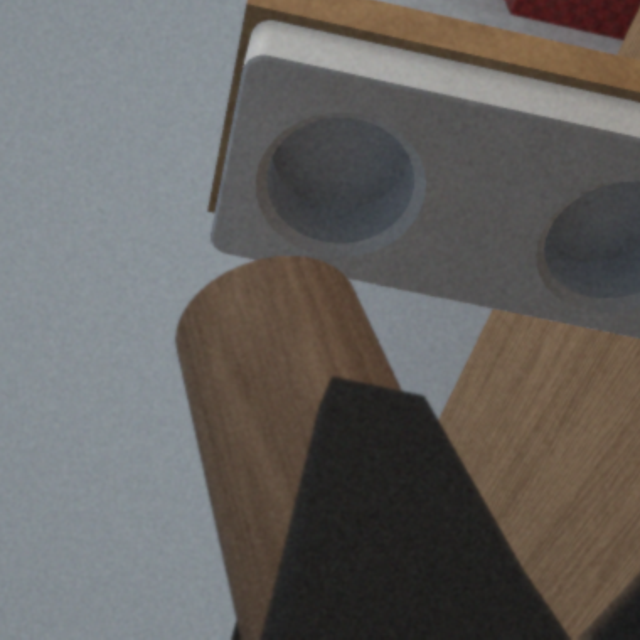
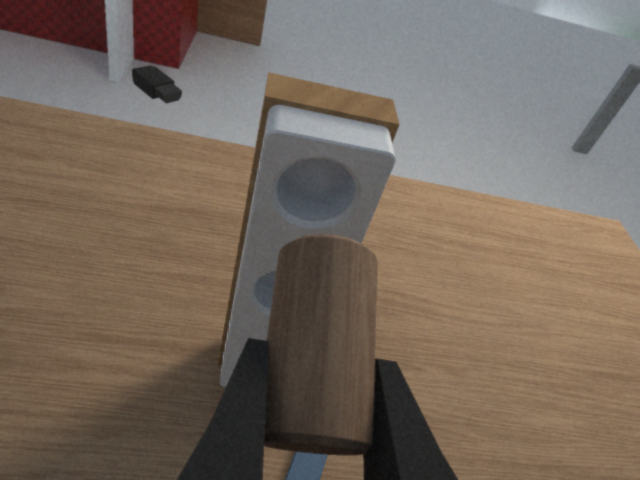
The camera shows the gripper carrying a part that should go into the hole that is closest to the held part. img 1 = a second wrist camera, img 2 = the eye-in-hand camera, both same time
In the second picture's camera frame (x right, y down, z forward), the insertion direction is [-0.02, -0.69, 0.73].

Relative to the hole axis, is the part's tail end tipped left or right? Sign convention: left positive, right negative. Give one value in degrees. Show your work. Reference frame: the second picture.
Leading end at x=328, y=255
30 mm back along its center line: x=319, y=362
If it were straight, that would be at x=332, y=346
The difference has a component of 13.7 px left
At about 4.13 px/mm, that's 13.7 / 4.13 = 3.3 mm
Its tail end leans asin(3.3 / 30) = 6° that way, so its leading end points right
So: 6

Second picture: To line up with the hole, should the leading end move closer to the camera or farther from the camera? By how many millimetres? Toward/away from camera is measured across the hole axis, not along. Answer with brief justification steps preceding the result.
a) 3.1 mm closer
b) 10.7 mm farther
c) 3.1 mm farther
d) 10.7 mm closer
The second picture: leading end at x=328, y=255, hole at x=316, y=195
The first picture: leading end at x=265, y=318, hole at x=339, y=189
Let g be the gap along the axis, d the offset away from the second picture's camera, and s the offset to the right in the second picture
s ≈ 3.1 mm
In the second picture it looks 16.8 mm out along the axis: 0.62 g + 0.79 d - 0.01 s = 16.8
In the first picture it looks -10.8 mm across the axis (right is positive): 1.0 d - 0.02 s = -10.8
Solving: g = 40.8 mm, d = -10.7 mm
So: b

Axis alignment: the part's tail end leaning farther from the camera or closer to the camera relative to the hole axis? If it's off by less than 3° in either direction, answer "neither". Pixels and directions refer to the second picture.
farther
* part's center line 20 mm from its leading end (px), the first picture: x=302, y=426
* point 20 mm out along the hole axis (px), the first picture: x=339, y=251
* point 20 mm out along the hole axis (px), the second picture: x=317, y=233
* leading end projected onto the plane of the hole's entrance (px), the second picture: x=324, y=169
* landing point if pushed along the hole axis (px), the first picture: x=282, y=176
